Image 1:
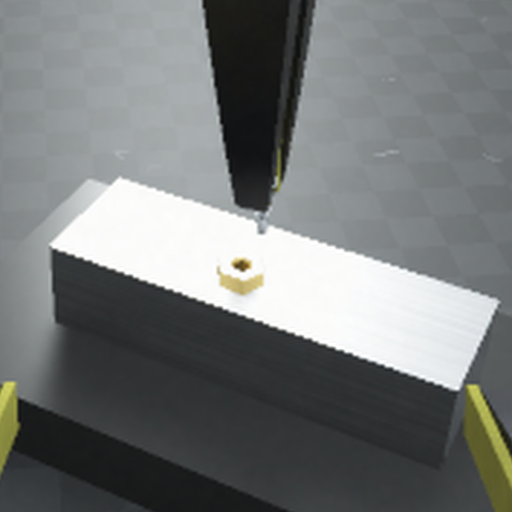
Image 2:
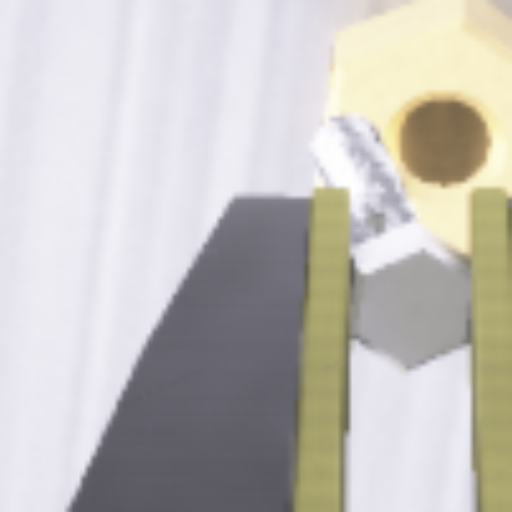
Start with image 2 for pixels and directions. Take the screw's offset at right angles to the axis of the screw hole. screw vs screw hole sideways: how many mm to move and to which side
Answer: 4 mm, right

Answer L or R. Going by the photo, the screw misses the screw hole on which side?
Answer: L

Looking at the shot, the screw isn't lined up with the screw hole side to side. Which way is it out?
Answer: Left

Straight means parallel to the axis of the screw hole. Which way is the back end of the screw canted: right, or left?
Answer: It's canted right.

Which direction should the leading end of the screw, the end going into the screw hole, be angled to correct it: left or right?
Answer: right

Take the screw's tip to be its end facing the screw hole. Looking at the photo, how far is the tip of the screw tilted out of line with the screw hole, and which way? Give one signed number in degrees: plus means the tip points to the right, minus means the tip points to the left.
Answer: -9°

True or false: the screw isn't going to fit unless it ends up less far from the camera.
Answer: False

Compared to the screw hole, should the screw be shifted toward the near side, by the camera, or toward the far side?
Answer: Toward the far side, 3 mm.

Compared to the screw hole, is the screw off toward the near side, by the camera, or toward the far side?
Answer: Toward the near side, 3 mm.

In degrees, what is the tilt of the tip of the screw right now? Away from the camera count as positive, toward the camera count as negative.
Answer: +2°

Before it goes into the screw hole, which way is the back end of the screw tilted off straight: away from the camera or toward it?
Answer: The back end is tilted 2° toward the camera.
